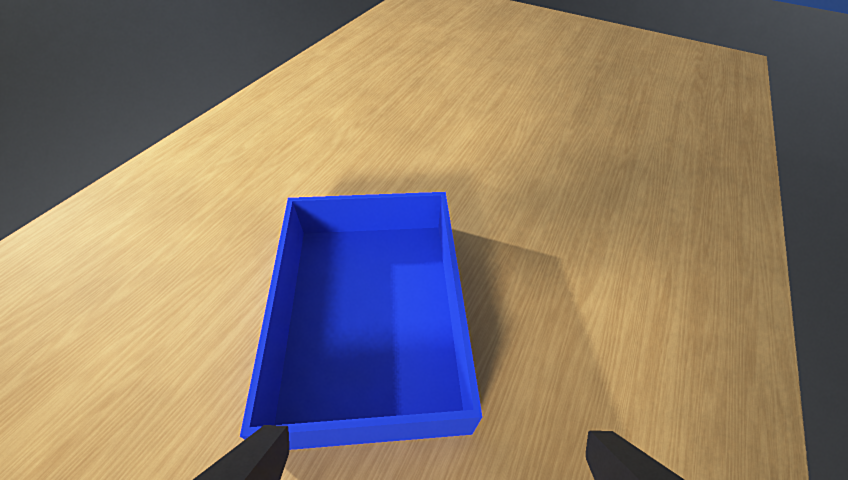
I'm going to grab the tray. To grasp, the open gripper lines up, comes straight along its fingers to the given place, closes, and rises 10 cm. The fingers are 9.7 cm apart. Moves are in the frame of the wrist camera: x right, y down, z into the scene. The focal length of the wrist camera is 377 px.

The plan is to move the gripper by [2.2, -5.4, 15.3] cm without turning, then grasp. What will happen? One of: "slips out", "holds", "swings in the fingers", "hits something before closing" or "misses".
holds
